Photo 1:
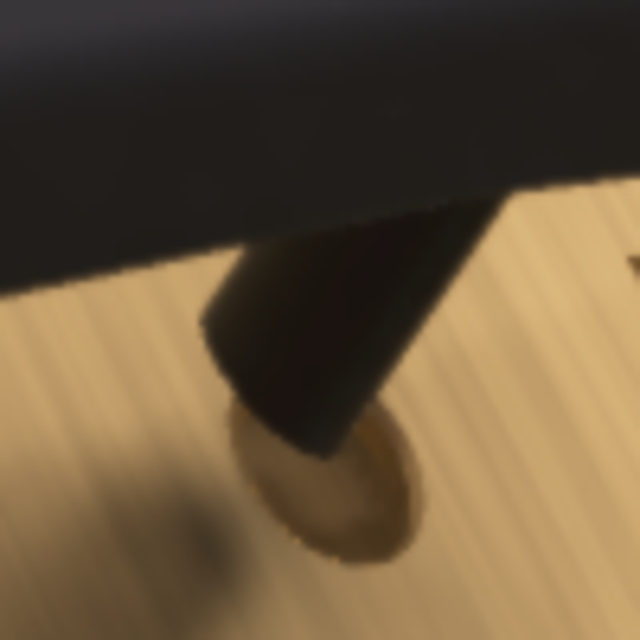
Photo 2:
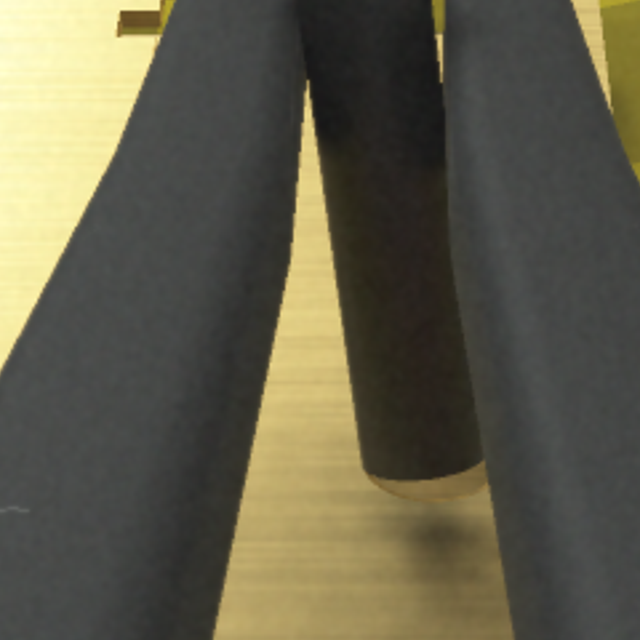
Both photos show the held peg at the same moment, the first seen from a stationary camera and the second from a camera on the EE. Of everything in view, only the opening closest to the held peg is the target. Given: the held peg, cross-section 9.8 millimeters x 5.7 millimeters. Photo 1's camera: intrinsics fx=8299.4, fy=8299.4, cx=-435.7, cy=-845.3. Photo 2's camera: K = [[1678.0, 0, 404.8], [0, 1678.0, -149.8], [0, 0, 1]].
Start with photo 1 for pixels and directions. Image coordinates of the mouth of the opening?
(326, 458)
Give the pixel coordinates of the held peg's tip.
(270, 380)
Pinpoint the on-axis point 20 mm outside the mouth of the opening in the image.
(384, 157)
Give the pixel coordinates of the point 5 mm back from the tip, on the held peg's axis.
(329, 292)
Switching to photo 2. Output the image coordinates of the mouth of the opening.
(433, 457)
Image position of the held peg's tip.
(423, 458)
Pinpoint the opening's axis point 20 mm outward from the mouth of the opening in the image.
(436, 321)
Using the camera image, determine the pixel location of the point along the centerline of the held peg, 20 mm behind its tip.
(392, 222)
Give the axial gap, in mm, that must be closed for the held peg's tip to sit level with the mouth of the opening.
5 mm
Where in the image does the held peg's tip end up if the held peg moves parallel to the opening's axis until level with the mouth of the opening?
(423, 491)
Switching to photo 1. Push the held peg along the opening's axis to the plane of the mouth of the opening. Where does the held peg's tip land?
(256, 459)
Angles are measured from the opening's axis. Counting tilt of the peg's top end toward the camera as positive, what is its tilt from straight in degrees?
-22°
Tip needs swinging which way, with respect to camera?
Away from the camera.
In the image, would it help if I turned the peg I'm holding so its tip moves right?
Yes
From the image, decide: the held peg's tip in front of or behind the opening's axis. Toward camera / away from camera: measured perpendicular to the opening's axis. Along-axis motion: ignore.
in front
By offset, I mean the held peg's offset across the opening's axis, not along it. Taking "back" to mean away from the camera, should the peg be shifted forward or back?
back
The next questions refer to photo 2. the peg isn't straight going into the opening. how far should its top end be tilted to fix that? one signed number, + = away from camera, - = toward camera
-29°
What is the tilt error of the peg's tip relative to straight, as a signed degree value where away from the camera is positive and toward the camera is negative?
-29°
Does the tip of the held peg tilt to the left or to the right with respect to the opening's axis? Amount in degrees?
8 deg right
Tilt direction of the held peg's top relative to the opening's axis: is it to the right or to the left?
left
